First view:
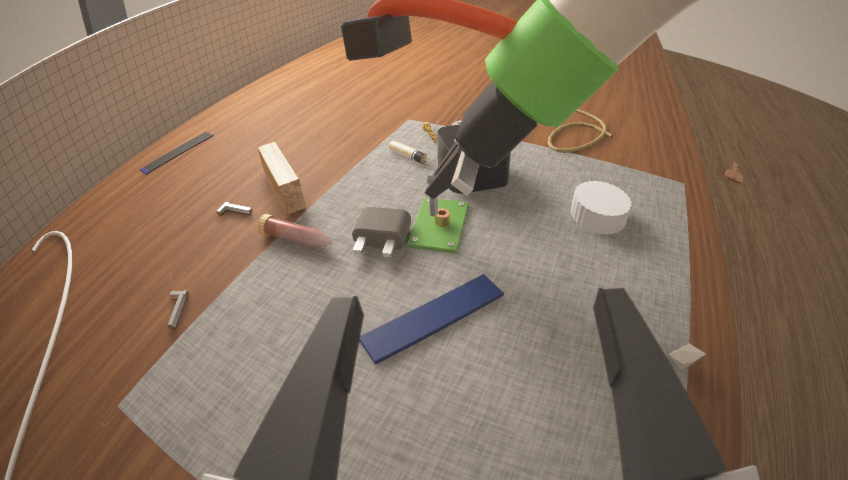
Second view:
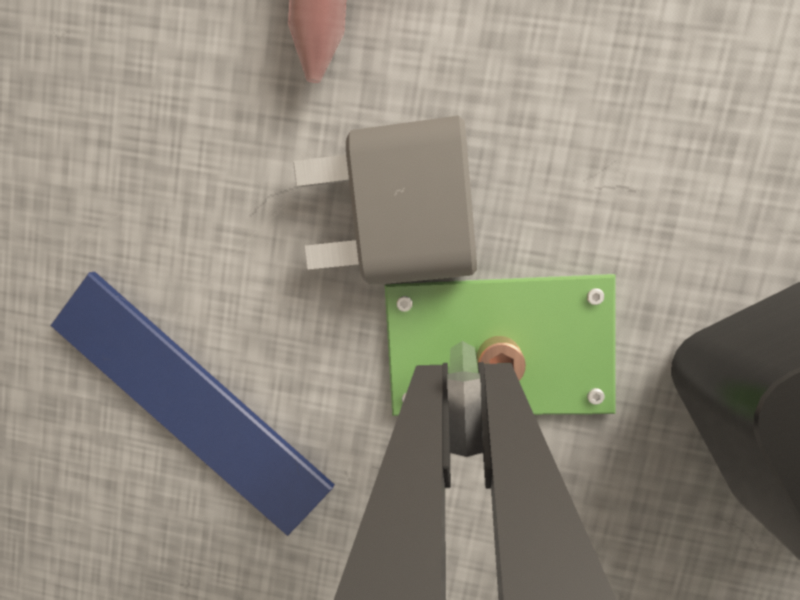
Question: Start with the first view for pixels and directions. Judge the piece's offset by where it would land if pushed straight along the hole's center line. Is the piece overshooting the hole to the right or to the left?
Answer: left
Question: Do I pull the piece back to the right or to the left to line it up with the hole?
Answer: right
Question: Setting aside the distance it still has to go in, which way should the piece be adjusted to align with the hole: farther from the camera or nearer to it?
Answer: Farther
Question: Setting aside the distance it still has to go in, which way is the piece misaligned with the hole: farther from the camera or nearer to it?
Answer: Nearer
